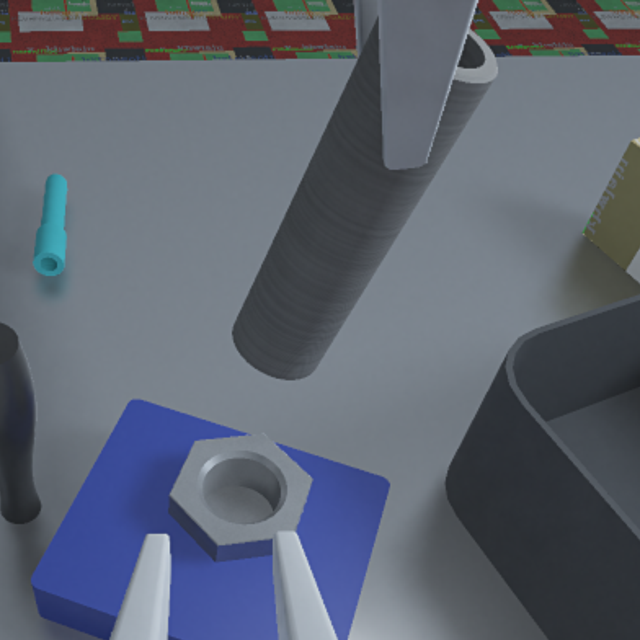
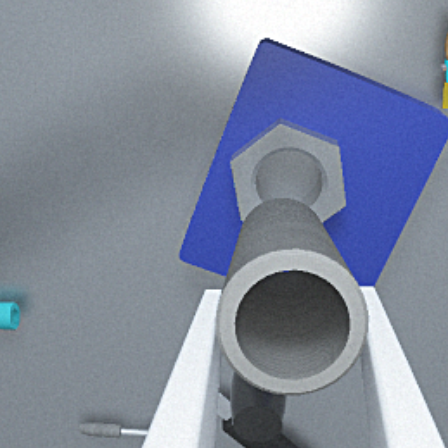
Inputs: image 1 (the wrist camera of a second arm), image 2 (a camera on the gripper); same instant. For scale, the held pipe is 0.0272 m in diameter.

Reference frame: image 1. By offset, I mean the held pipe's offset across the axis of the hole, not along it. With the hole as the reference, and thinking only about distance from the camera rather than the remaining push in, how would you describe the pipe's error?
Further from the camera than the target

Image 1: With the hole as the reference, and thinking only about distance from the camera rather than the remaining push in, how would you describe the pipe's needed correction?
Closer to the camera

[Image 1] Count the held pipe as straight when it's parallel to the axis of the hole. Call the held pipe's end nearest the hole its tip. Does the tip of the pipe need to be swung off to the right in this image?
Yes.

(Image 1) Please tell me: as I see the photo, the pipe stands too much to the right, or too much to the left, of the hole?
Too much to the right
